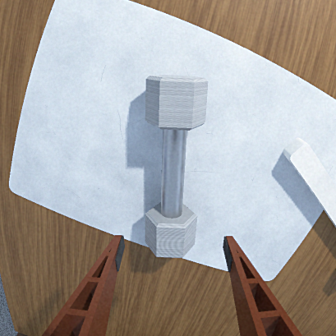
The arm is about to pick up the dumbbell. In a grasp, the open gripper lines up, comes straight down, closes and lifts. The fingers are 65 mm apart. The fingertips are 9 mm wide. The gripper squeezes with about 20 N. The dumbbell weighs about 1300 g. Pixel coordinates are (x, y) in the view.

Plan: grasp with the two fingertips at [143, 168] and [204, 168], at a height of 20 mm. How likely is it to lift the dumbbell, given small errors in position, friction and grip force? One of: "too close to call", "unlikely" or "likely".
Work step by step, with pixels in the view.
Way in: clear.
The fingers overlap it by 17 mm from their tips.
Width at the pads: 23 mm
Once gripped, the pads press on it head-on.
Weight: about 1300 g
Center of mass: [173, 171], 1 mm horizontally from the middle of where it's gripped
The pads can hold that.
Answer: likely
